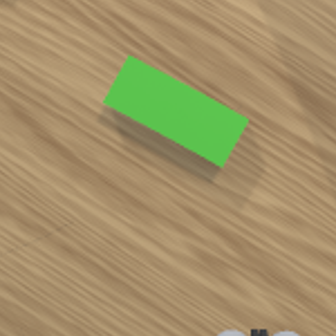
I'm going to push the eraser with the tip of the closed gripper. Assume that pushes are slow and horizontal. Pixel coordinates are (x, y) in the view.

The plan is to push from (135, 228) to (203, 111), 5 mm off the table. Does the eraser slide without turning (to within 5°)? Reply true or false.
false

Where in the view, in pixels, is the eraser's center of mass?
(176, 111)

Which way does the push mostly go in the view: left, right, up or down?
up
